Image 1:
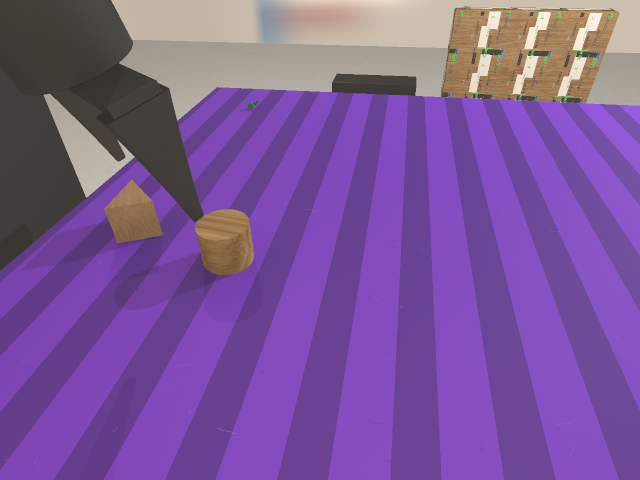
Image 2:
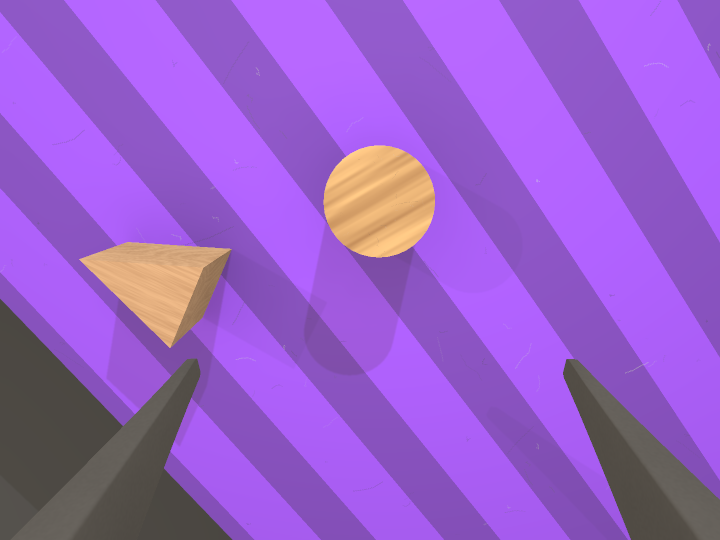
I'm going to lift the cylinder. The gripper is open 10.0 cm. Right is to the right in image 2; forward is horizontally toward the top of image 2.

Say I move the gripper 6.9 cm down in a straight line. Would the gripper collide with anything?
No.
